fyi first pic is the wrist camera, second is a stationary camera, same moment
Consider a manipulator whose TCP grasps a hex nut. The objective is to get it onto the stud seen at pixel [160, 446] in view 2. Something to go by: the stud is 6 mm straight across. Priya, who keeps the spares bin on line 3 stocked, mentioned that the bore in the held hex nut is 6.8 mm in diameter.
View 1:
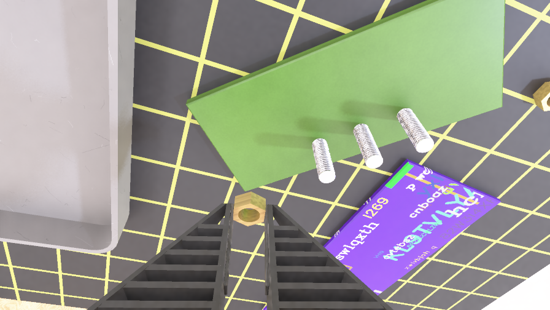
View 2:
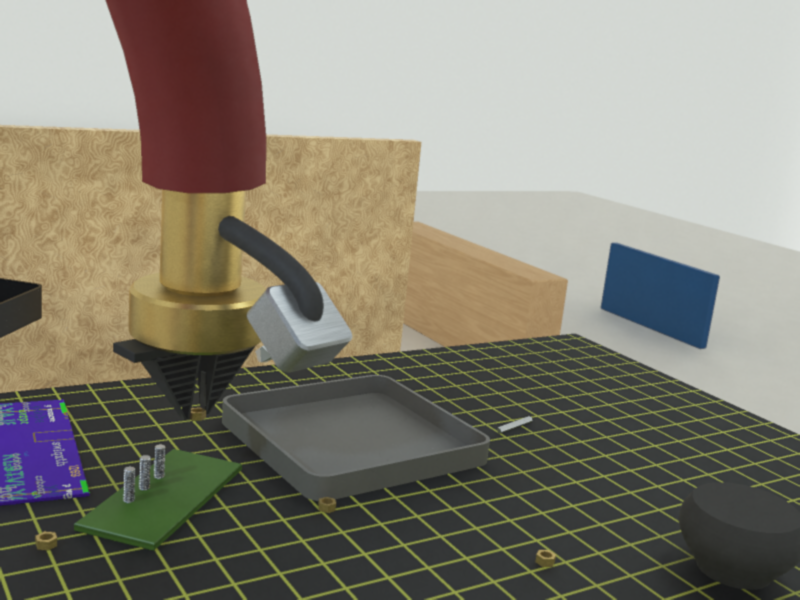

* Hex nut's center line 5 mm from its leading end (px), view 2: [196, 410]
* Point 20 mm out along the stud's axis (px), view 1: [337, 222]

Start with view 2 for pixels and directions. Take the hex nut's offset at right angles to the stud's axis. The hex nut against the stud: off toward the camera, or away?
away

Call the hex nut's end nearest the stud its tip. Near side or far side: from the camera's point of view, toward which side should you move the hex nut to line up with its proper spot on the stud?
Near side

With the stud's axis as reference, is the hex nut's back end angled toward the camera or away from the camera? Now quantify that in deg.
3 deg away
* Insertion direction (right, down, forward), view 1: [-0.03, -0.62, 0.78]
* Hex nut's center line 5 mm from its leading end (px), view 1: [249, 215]
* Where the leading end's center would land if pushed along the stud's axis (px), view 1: [250, 178]
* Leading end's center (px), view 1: [249, 202]
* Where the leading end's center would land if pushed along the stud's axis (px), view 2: [195, 435]

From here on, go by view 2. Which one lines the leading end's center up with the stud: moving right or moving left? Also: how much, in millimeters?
20.6 mm left

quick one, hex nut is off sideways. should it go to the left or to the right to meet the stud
to the left
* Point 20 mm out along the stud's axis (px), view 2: [161, 415]
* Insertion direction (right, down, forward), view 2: [-0.10, 0.96, 0.26]
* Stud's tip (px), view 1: [327, 177]
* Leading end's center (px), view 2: [196, 418]
